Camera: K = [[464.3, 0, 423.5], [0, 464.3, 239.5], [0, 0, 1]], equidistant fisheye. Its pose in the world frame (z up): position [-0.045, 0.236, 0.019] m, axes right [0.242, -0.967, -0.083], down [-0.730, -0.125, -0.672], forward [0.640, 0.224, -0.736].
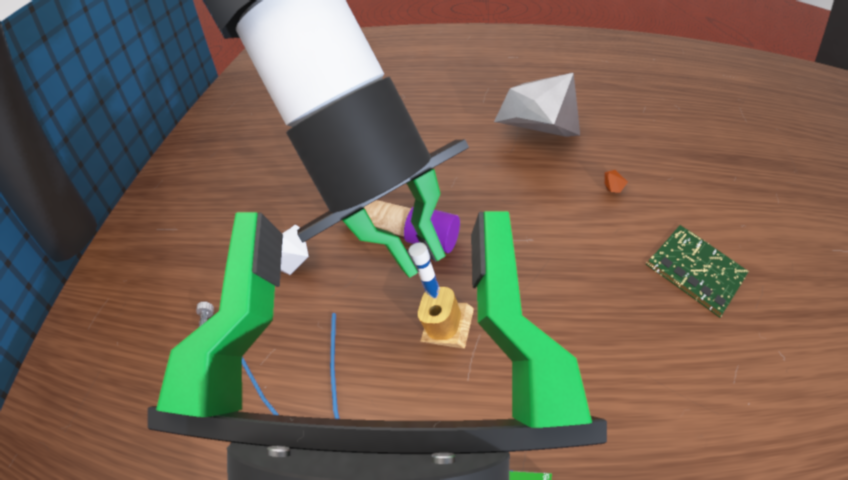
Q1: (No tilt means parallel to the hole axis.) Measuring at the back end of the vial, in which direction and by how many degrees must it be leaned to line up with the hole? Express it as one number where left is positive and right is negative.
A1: +2.5°
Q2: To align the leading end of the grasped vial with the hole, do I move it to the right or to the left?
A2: left
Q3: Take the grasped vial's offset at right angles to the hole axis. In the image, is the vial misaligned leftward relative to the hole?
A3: No
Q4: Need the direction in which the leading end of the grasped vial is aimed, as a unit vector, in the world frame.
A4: [0.00, -0.16, -0.99]
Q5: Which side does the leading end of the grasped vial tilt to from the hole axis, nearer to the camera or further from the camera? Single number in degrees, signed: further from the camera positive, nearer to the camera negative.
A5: +1.4
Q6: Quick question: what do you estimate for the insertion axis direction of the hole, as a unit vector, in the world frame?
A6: [0.00, -0.21, -0.98]
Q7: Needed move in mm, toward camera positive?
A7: -2.1 mm
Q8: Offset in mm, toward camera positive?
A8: 2.1 mm
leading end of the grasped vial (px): (435, 297)
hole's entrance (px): (435, 310)
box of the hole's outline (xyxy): [428, 304, 442, 316]
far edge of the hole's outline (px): (432, 305)
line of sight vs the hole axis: 39.2°
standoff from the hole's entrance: 15.0 mm
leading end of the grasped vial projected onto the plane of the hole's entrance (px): (441, 310)
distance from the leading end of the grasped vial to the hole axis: 4.3 mm
